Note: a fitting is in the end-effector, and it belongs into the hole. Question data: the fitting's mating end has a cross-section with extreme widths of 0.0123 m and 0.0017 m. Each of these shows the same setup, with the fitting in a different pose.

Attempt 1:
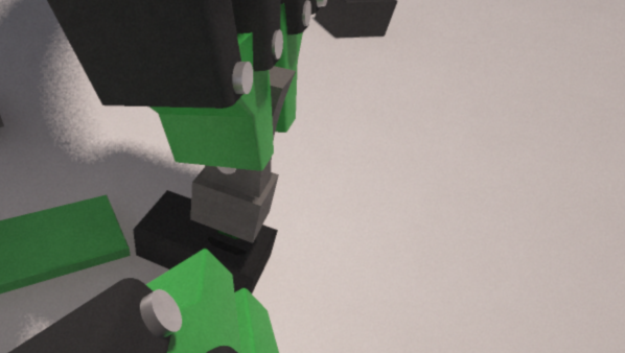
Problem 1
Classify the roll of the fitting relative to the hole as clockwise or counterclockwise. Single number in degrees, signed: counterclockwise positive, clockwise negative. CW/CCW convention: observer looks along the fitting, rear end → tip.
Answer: 0
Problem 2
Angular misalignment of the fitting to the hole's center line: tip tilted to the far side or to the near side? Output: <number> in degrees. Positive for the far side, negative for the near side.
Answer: 0
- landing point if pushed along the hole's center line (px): (226,247)
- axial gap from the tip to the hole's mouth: 5.9 mm

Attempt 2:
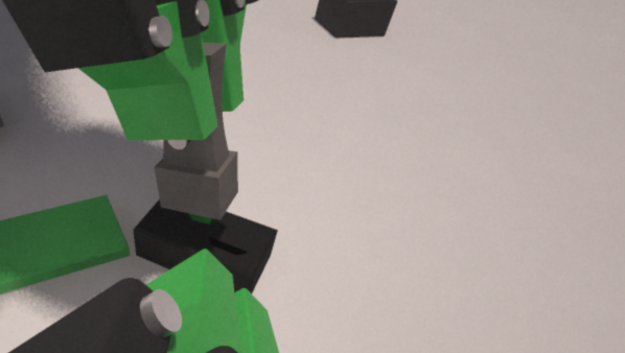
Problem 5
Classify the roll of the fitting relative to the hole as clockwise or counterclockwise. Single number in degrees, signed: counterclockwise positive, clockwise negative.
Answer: 2
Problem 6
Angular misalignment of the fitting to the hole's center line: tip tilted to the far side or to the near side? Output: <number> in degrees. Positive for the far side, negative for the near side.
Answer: -5
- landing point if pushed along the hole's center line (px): (200,235)
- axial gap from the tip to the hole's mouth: 6.7 mm

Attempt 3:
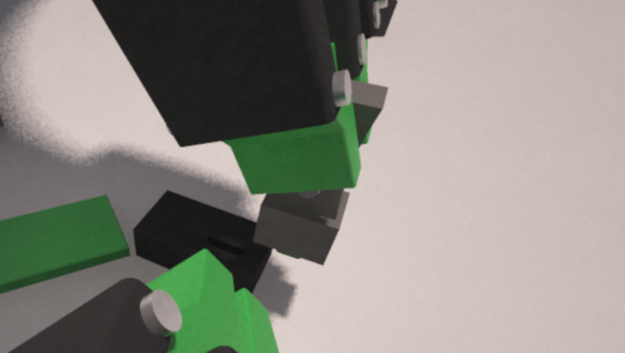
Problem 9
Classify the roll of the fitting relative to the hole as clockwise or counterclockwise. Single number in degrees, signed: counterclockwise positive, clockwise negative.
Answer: 2
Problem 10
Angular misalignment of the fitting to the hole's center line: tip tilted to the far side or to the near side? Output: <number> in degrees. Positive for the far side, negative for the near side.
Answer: 1
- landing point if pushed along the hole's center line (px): (283,268)
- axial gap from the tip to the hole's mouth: 6.9 mm

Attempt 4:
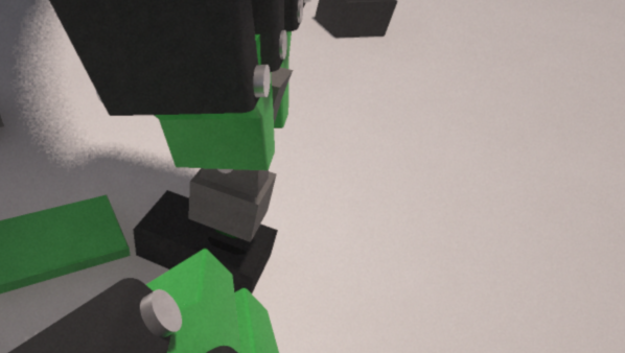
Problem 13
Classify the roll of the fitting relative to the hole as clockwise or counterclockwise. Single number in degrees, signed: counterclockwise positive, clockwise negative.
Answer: 0
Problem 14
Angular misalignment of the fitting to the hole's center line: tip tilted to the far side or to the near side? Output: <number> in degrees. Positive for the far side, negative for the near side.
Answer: 0
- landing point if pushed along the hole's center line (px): (224,246)
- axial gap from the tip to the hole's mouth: 6.0 mm

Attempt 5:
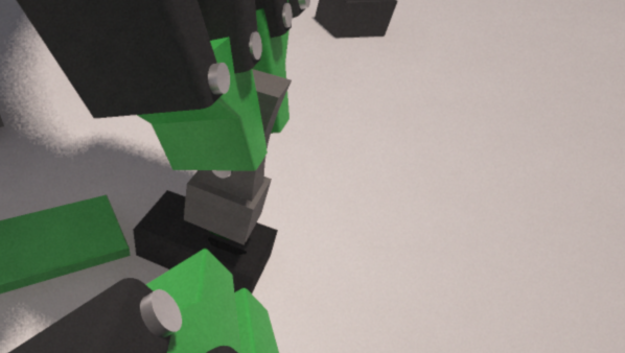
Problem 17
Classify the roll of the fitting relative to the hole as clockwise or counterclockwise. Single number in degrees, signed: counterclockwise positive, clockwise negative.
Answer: 0
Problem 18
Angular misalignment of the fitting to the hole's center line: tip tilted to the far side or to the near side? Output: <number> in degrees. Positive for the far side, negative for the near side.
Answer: 1
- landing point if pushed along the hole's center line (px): (218,243)
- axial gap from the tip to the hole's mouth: 4.1 mm

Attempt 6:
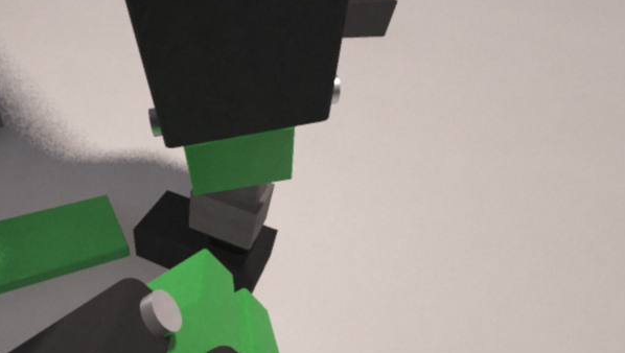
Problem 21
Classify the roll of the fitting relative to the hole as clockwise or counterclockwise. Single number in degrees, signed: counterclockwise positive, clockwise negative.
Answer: 0
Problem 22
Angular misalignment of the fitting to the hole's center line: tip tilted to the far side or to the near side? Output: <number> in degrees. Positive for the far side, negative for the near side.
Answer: 0
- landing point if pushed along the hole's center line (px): (224,246)
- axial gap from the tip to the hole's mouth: 2.3 mm

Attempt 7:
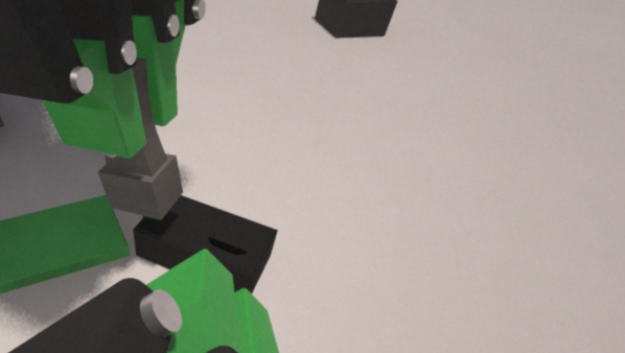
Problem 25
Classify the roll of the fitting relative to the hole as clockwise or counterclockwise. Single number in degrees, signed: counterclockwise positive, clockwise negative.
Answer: 0
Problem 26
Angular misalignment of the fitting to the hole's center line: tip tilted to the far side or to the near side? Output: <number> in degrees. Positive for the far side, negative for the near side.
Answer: -4
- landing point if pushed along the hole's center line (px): (152,221)
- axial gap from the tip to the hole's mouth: 0.9 mm

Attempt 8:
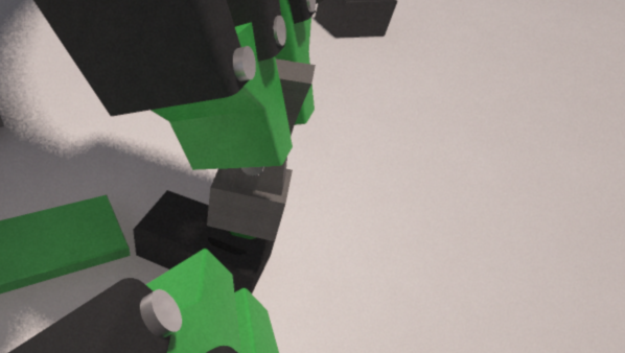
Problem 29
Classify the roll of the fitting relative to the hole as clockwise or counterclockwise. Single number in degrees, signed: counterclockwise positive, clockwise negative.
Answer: 10
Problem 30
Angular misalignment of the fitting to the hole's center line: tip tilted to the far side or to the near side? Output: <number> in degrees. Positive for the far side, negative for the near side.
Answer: 0
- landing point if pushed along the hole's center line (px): (238,251)
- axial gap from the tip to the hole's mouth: 7.3 mm
